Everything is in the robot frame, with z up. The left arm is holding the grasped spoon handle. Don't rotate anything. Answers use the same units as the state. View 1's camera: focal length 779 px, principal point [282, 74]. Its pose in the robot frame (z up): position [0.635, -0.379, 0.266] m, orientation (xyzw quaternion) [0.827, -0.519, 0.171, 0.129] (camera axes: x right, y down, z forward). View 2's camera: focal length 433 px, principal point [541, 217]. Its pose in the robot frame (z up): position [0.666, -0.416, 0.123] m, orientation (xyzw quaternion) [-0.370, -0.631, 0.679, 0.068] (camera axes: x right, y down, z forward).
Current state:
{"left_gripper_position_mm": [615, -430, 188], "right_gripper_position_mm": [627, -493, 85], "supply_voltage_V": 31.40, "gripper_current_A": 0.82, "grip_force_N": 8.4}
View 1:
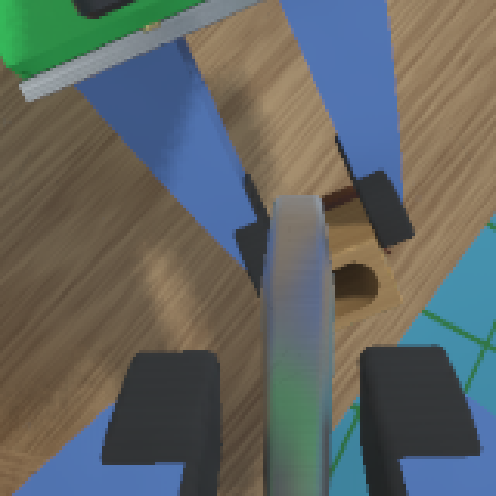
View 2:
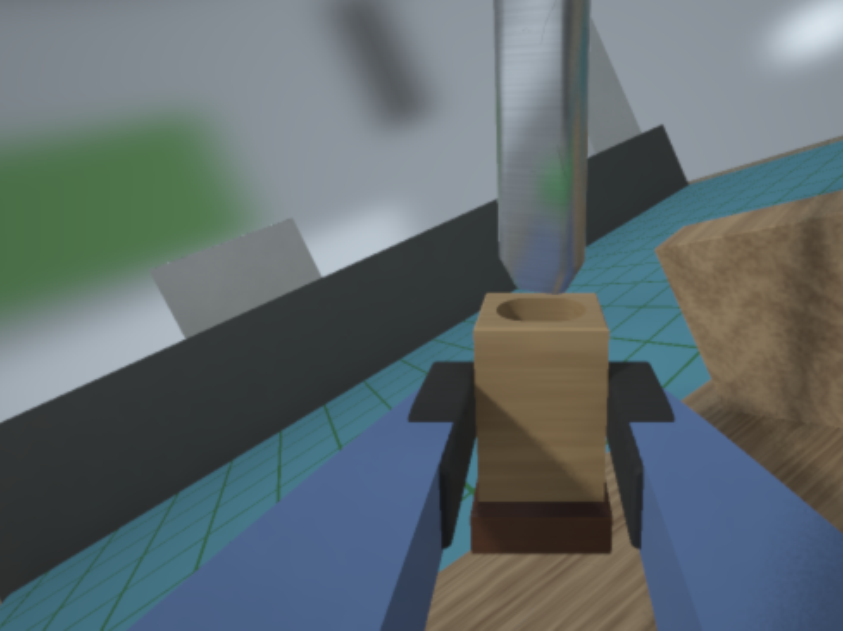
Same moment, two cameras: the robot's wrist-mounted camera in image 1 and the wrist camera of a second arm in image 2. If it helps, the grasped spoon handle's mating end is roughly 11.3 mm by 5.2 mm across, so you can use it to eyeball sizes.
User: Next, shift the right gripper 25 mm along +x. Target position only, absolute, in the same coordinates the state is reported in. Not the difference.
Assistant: [652, -493, 85]
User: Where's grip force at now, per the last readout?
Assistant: 8.4 N
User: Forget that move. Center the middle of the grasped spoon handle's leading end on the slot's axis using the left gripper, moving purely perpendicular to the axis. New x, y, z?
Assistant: [596, -452, 191]
